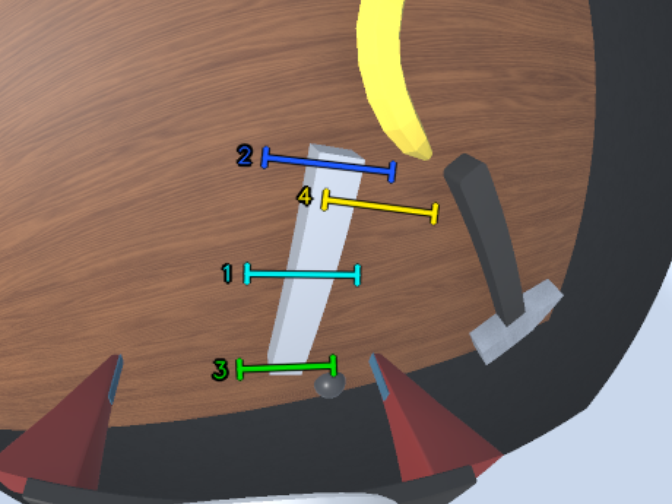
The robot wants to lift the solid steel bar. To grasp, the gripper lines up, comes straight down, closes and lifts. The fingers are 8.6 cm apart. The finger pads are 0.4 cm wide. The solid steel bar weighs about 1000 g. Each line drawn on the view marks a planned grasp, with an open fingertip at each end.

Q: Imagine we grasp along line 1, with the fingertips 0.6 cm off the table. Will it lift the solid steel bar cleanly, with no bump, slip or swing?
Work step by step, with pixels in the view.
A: Open fingertips: (247, 273) and (357, 275)
Way in: clear.
The fingers overlap it by 1.8 cm from their tips.
Width at the pads: 2.8 cm
Once gripped, the pads press on it head-on.
Weight: about 1000 g
Center of mass: (308, 278), 0.1 cm horizontally from the middle of where it's gripped
The pads can hold that.
Answer: Yes
